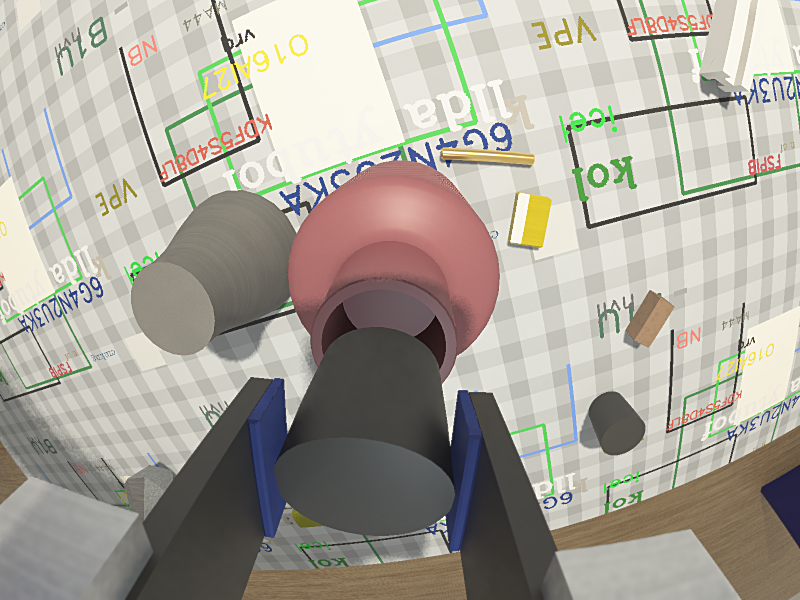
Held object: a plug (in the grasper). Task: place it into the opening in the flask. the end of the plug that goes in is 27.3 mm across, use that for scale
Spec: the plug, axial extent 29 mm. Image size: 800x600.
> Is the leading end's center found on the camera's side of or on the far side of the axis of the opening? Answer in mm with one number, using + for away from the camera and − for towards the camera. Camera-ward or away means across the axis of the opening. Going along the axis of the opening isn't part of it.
2
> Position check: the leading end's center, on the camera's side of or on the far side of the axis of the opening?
far side
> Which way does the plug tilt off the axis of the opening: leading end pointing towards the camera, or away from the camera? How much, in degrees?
8.7 degrees towards
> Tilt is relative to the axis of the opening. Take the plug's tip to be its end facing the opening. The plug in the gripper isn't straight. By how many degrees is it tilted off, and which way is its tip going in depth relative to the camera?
8.7°, tip toward the camera
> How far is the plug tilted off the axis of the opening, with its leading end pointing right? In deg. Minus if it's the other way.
0.5
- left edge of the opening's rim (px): (321, 339)
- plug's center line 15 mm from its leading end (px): (372, 430)
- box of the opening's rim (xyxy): [321, 289, 445, 398]
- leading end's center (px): (380, 375)
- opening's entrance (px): (383, 348)
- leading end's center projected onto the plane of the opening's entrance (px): (382, 356)
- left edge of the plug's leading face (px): (321, 366)
